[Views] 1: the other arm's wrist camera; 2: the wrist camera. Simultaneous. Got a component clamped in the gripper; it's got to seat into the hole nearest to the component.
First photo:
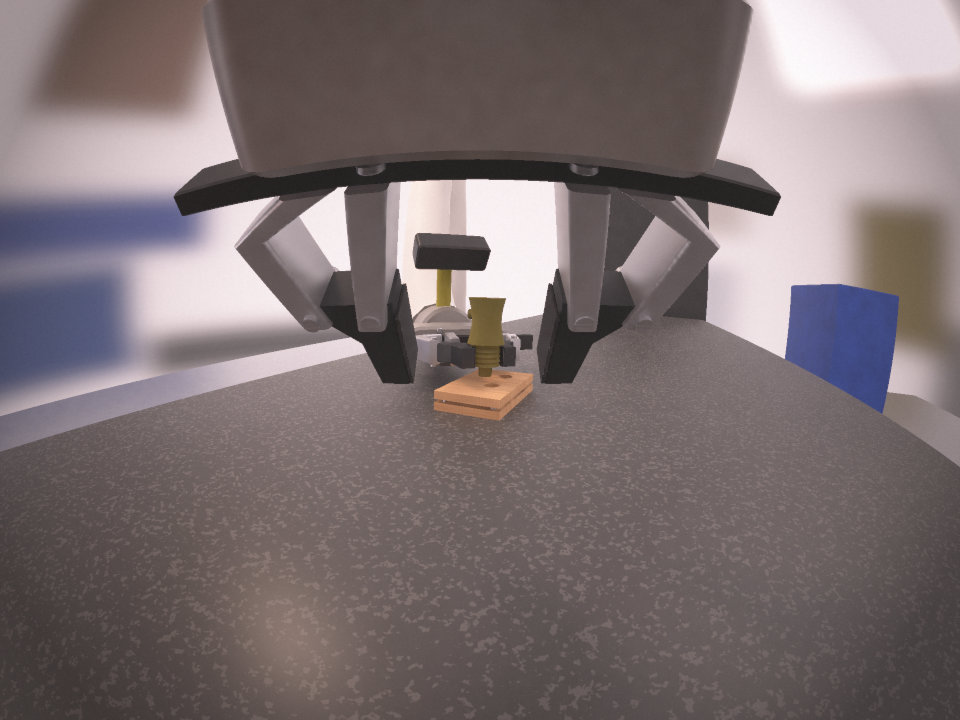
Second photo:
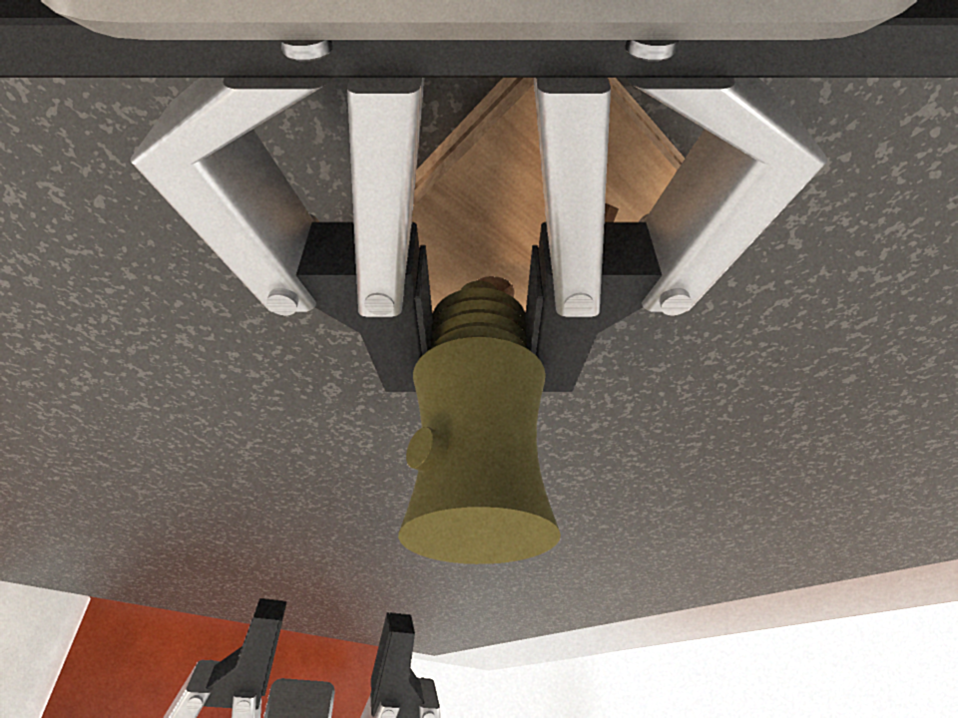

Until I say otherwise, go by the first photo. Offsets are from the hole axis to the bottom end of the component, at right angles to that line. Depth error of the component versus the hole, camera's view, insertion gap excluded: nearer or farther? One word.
farther
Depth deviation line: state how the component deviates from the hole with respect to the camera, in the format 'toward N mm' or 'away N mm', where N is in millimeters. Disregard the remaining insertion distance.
away 3.7 mm
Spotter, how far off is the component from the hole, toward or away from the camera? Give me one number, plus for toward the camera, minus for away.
-3.7 mm
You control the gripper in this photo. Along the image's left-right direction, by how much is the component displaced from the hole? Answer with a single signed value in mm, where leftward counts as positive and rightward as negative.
+4.5 mm
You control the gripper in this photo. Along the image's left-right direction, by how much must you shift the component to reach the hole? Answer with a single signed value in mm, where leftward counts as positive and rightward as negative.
-4.5 mm
